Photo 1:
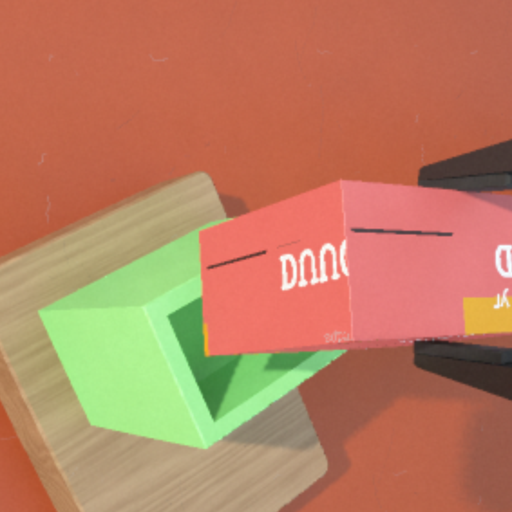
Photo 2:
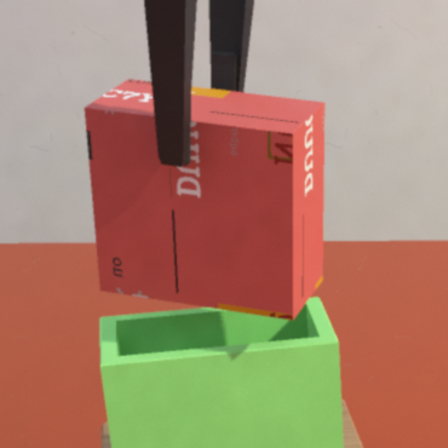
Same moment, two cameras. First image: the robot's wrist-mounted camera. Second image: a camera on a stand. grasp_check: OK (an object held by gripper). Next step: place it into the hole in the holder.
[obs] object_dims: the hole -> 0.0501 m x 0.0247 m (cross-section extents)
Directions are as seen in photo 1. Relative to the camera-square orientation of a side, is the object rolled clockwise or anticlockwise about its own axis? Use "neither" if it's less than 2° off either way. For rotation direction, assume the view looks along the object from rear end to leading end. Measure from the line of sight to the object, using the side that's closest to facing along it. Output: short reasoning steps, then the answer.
Across its leading end, its midline runs from (304,235) to (312,351)
Square to the camera, that would run from (297,235) to (319,350)
So it's rolled about 9° clockwise
Answer: Clockwise
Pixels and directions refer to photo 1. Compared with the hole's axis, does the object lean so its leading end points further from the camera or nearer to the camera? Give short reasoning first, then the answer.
If it were straight, the object would be seen about 40° from end-on
It's seen about 35° from end-on
Its rear end leans 40 - 35 = 5° nearer to the camera, so its leading end points further from the camera
Answer: Further
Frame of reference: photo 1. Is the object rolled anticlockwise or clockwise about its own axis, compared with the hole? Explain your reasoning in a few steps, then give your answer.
Across its leading end, its midline runs from (304,235) to (312,351)
Matched to the hole, that would run from (284,240) to (332,344)
So it's rolled about 26° clockwise
Answer: Clockwise
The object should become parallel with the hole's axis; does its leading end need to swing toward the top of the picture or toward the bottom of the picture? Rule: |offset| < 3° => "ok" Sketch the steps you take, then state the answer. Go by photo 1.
Leading end at (308,293)
30 mm back along its center line: (405,274)
If it were straight, that would be at (416,285)
The difference has a component of 11.7 px toward the top of the picture
At about 5.63 px/mm, that's 11.7 / 5.63 = 2.1 mm
Its rear end leans asin(2.1 / 30) = 4° that way, so its leading end points toward the bottom of the picture
Answer: Up
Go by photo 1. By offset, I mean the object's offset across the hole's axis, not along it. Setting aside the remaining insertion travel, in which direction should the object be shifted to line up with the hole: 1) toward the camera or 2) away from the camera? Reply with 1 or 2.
2
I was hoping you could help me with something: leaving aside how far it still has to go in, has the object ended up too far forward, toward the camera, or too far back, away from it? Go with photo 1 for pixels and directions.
forward
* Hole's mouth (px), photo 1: (278,315)
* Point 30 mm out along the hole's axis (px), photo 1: (374,311)
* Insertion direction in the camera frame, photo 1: [-0.58, 0.11, 0.80]
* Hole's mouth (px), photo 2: (215,328)
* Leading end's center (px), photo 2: (213,285)
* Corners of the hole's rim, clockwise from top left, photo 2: (115,320), (306,303), (320,336), (116,356)
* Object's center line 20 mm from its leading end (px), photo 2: (210,209)
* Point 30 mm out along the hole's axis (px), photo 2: (205,214)
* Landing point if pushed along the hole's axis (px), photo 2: (217,335)
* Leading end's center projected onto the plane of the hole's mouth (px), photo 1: (269,295)
